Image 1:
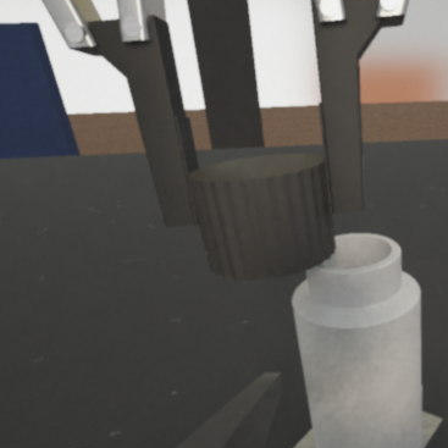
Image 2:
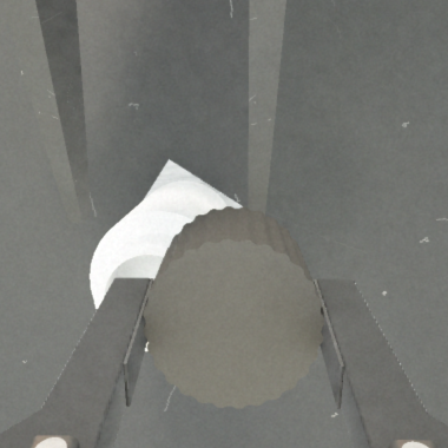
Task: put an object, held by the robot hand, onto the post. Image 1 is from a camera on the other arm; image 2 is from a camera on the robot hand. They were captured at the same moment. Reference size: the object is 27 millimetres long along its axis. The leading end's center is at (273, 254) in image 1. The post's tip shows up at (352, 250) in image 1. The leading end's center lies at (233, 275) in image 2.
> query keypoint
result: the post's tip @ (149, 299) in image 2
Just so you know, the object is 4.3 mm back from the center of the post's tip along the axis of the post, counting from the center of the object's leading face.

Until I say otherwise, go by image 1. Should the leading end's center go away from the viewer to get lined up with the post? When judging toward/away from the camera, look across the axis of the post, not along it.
yes
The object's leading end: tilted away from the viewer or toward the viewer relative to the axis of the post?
toward
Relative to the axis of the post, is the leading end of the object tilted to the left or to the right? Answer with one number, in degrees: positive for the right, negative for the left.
1
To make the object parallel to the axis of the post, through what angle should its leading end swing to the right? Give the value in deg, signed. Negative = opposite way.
-1
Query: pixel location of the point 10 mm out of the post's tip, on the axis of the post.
(349, 222)
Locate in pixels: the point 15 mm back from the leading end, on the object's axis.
(265, 207)
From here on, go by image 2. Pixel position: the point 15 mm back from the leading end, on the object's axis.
(233, 300)
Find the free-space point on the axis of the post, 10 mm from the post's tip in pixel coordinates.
(141, 314)
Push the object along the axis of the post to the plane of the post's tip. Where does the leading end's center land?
(233, 270)
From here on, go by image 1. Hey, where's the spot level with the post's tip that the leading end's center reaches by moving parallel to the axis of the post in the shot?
(275, 266)
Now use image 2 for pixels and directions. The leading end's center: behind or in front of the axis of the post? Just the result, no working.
in front
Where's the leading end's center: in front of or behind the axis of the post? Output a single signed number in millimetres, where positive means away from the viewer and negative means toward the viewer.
-15.2
